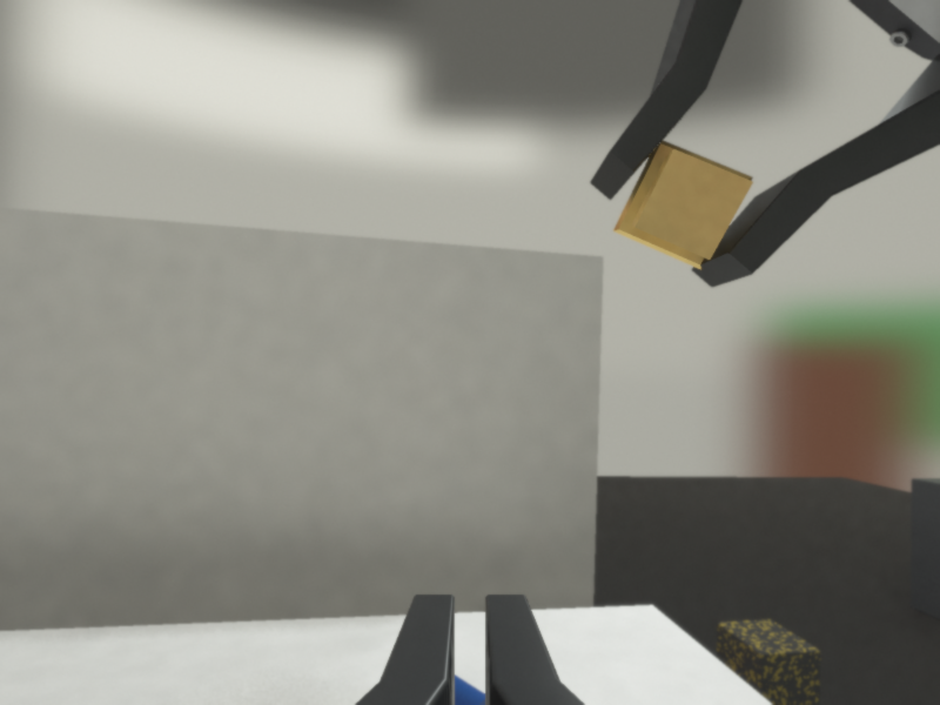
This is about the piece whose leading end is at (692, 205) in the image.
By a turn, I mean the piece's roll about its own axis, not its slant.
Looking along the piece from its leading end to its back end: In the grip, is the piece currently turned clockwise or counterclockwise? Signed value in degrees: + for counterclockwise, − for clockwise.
16
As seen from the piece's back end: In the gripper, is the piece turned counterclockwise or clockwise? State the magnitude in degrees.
clockwise, 16°
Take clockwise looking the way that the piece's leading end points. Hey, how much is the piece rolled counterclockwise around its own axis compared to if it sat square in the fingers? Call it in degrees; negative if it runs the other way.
-16
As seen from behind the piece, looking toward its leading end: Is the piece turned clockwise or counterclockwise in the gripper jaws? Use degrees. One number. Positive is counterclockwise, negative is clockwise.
-16
